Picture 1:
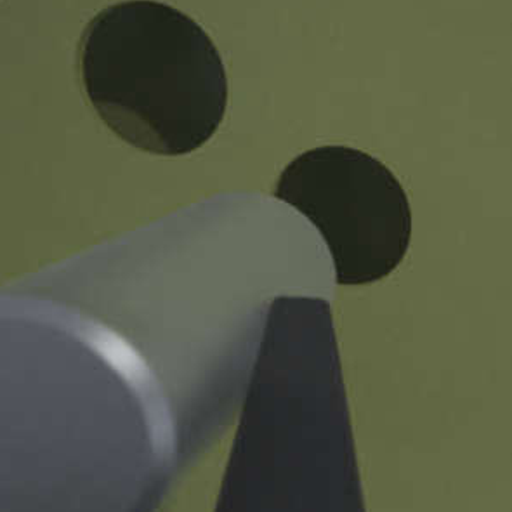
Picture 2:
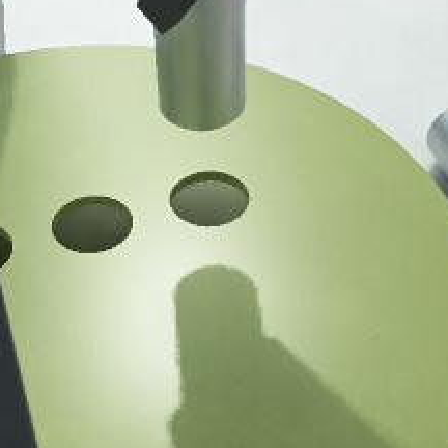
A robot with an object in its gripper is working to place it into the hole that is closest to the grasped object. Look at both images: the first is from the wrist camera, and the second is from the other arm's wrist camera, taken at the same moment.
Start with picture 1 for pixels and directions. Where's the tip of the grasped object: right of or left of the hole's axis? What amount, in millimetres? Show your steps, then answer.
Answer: Tip at (255, 273), hole at (340, 218)
Gap along the axis ≈ 20.4 mm
Pushed straight in, it lands at (311, 233)
Its miss has a component of 31.0 px left
Scale that way ≈ 11.0 px/mm
Offset = 31.0 / 11.0 = 2.8 mm
Answer: 2.8 mm left
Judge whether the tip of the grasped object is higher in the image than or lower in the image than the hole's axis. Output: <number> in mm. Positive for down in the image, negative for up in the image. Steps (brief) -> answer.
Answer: Tip at (255, 273), hole at (340, 218)
Gap along the axis ≈ 20.4 mm
Pushed straight in, it lands at (311, 233)
Its miss has a component of 14.2 px down in the image
Scale that way ≈ 11.11 px/mm
Offset = 14.2 / 11.11 = 1.3 mm
Answer: 1.3
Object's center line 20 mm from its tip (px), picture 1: (172, 332)
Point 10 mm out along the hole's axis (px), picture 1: (318, 235)
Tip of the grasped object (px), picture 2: (202, 106)
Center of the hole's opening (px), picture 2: (209, 198)
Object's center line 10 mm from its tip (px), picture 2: (200, 46)
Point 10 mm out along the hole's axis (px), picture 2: (207, 149)
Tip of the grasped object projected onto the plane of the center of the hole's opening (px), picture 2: (205, 211)
